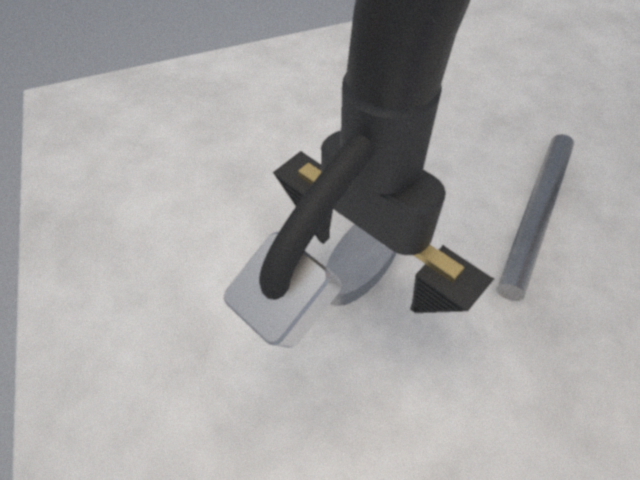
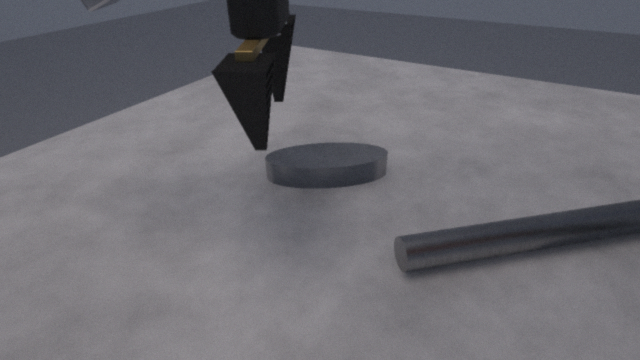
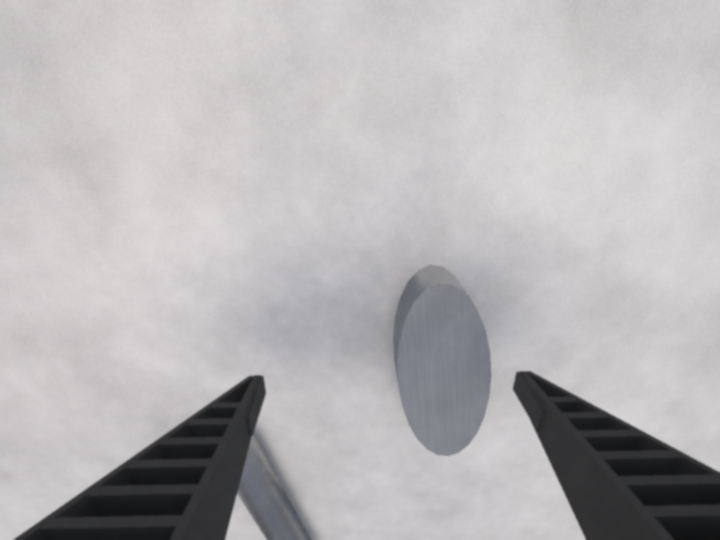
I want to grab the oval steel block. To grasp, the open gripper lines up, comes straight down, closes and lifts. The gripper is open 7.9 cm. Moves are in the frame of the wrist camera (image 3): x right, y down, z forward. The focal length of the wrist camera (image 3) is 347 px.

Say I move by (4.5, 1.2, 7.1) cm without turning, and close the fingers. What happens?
It's held firmly, and lifts cleanly.
